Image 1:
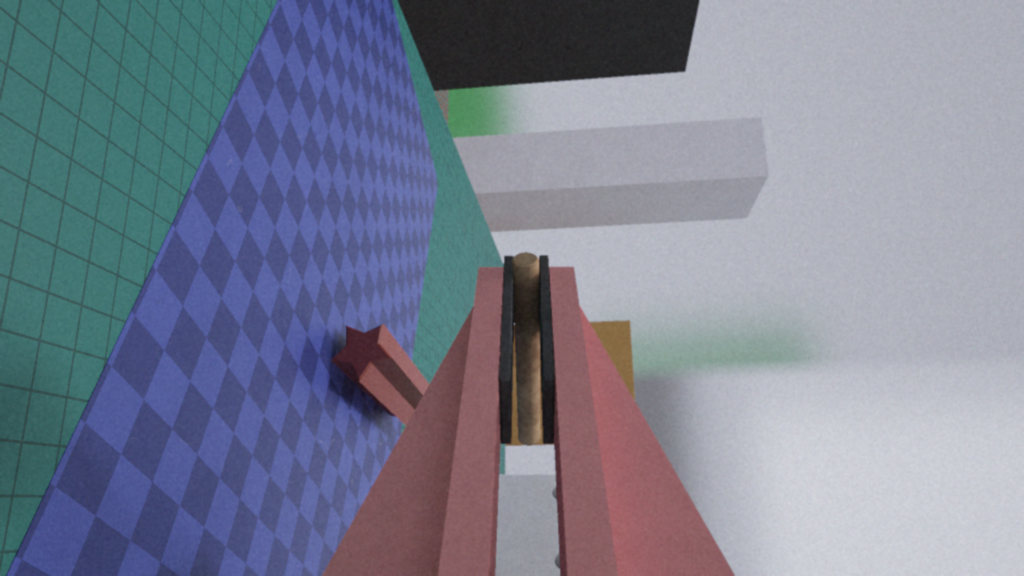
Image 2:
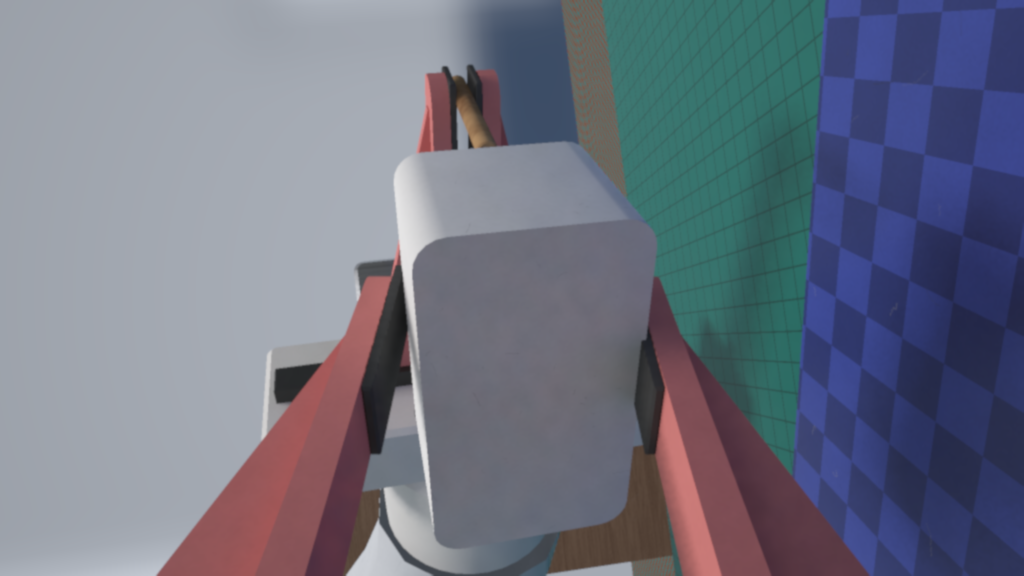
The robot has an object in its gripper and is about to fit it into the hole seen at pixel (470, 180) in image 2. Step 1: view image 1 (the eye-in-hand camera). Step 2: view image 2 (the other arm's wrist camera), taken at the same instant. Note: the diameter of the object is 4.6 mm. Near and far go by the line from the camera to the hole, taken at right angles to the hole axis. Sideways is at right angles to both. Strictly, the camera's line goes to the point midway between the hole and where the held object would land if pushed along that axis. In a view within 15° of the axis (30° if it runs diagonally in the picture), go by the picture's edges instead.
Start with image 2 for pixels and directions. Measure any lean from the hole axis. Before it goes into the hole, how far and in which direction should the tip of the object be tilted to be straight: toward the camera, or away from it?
2° toward the camera

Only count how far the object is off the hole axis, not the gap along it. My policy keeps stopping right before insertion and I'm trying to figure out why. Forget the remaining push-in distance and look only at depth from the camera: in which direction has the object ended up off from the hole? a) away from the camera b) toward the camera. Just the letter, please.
a

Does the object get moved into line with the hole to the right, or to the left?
left
